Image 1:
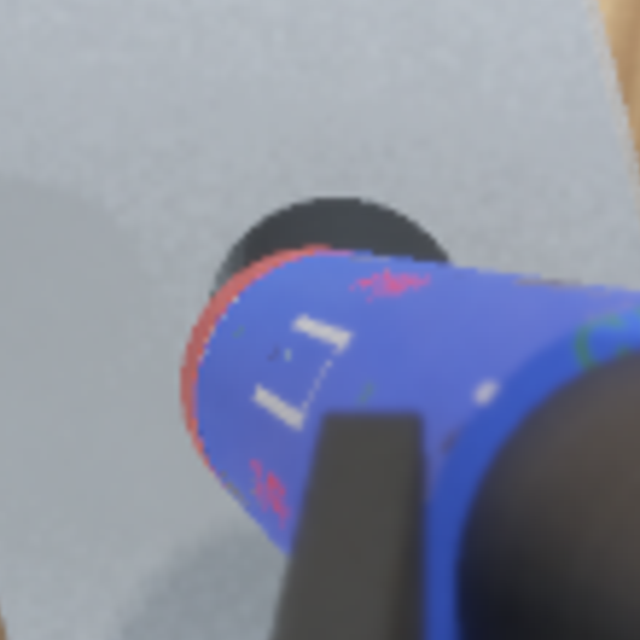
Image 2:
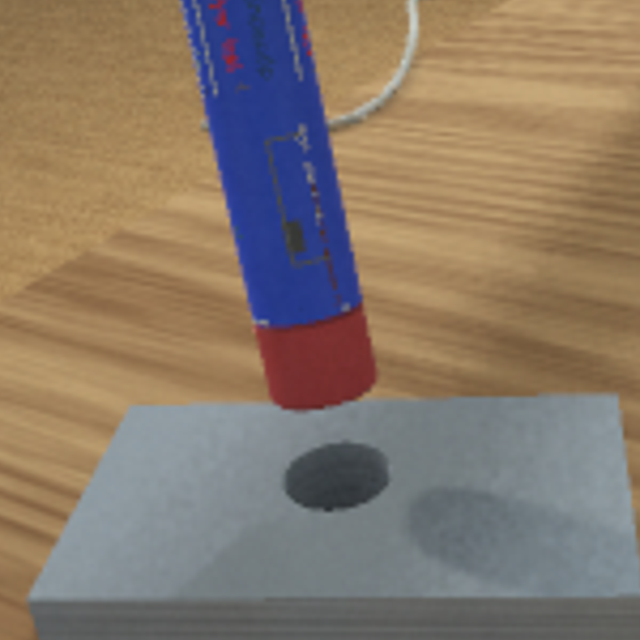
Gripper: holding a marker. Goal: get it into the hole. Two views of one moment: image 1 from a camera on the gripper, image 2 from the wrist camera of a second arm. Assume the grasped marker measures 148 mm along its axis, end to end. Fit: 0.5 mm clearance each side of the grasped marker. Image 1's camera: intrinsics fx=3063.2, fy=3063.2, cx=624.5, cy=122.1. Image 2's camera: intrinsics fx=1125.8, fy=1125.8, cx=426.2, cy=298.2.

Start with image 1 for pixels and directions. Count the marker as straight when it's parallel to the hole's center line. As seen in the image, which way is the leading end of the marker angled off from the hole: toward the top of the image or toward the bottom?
bottom
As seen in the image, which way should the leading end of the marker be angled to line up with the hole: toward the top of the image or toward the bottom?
top
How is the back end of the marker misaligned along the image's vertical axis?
Tilted up
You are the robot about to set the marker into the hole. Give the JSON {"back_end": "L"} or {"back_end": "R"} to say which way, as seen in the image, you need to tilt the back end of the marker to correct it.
{"back_end": "L"}
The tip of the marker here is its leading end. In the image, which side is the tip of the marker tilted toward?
Left
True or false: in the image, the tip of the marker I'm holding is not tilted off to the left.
False
